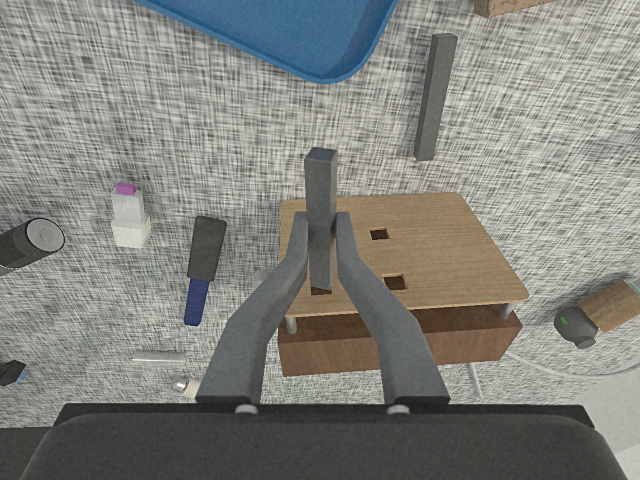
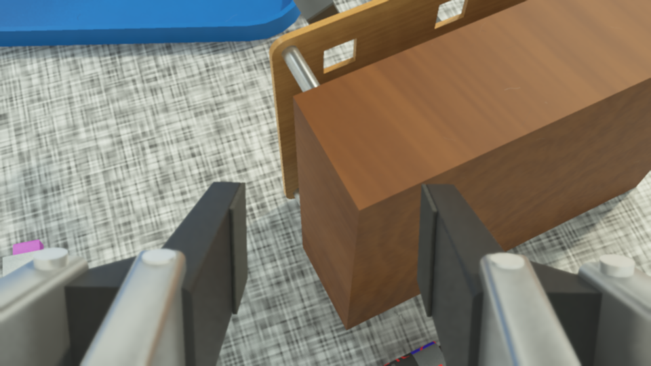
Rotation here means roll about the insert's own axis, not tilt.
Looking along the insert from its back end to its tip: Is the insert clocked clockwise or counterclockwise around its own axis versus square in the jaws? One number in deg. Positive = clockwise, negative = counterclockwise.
16
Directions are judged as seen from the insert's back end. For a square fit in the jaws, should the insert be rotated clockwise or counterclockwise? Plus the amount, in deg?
counterclockwise, 16°
